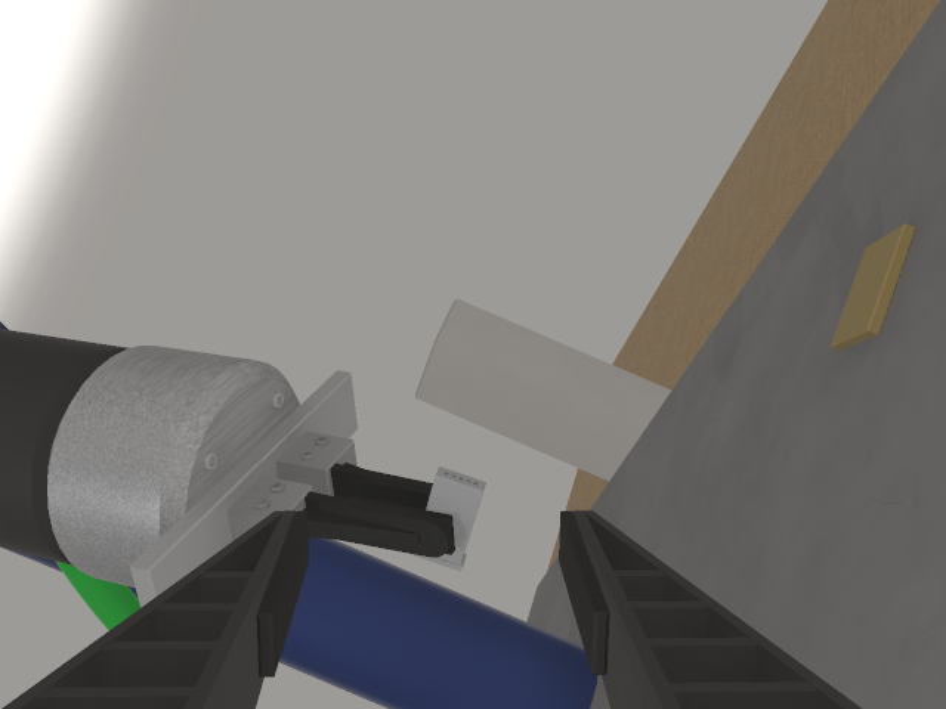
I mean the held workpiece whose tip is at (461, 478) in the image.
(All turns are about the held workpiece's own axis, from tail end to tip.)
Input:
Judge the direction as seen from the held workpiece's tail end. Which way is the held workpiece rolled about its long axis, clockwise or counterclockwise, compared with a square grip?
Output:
clockwise
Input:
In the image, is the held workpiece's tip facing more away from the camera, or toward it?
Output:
toward
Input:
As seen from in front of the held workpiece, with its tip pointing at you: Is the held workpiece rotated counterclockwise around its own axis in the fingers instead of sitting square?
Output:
yes
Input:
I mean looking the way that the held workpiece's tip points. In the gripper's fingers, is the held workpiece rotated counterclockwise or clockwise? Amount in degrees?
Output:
clockwise, 8°
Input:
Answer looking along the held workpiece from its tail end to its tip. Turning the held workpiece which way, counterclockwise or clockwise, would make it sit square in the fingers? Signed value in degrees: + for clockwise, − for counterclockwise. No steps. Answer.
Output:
-8
